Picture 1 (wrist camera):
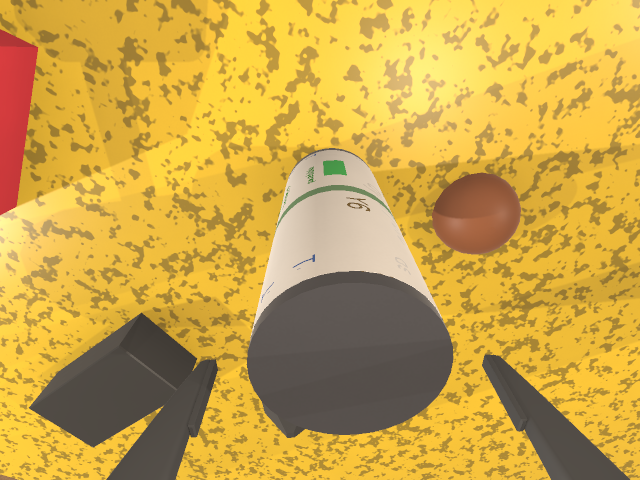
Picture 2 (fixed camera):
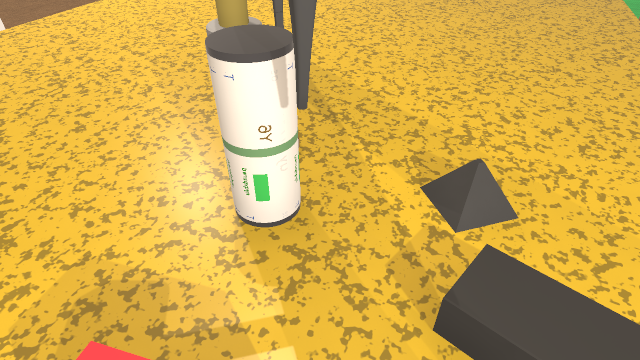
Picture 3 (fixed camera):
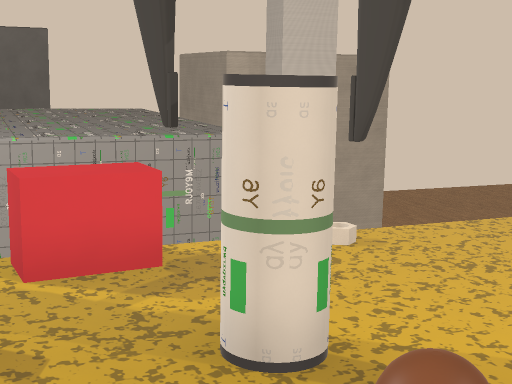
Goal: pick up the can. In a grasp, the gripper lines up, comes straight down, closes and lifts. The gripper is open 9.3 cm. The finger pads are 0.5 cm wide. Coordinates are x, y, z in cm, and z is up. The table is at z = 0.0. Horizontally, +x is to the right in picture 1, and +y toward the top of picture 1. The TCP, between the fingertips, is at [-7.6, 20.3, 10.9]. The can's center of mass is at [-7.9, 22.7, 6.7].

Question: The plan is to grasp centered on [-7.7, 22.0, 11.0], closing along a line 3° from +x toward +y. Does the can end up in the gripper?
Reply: Yes
